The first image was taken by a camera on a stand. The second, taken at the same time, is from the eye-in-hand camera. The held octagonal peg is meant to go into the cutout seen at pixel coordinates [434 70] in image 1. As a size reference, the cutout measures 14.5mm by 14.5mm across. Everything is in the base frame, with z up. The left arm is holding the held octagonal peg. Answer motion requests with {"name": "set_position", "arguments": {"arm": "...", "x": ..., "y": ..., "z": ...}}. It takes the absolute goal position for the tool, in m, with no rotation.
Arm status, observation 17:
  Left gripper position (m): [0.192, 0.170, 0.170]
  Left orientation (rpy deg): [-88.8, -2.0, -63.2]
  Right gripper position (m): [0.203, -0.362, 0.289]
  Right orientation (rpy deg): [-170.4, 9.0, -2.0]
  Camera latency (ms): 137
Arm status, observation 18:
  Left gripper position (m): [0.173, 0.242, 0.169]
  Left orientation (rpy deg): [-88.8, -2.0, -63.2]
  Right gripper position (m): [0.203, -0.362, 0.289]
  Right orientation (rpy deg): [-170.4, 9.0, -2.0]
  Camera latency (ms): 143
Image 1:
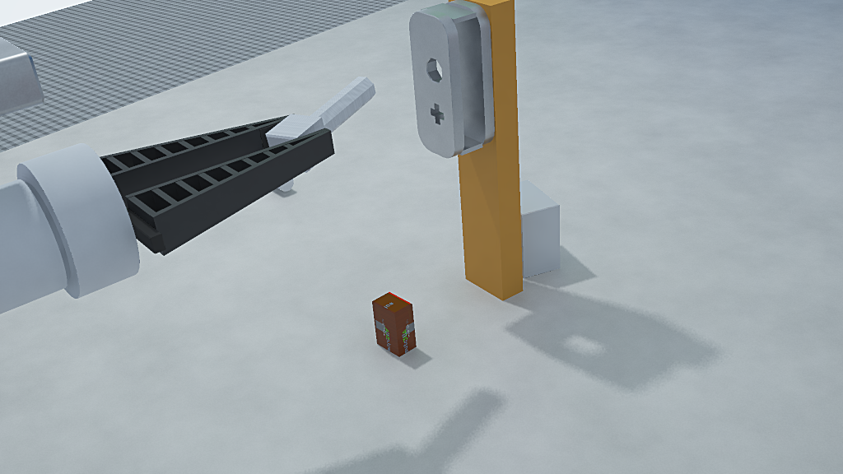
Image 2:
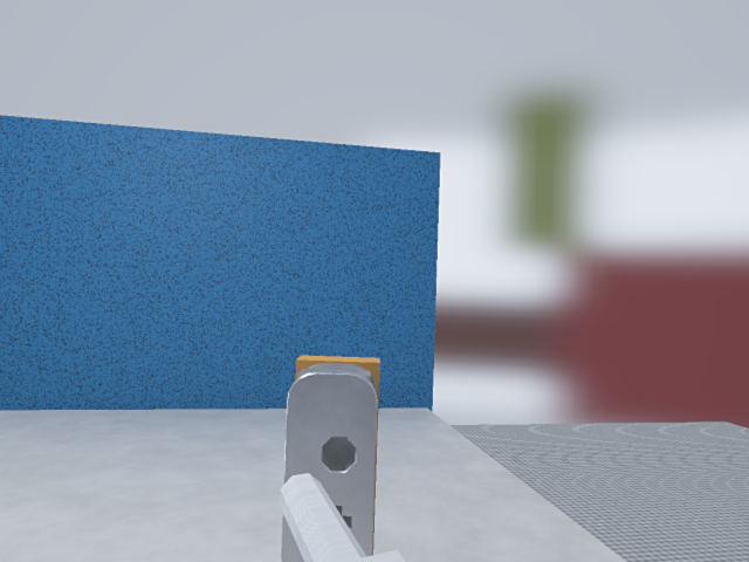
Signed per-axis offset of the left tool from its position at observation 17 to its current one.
[-0.019, 0.072, -0.001]
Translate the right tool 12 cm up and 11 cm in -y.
{"name": "set_position", "arguments": {"arm": "right", "x": 0.203, "y": -0.472, "z": 0.409}}
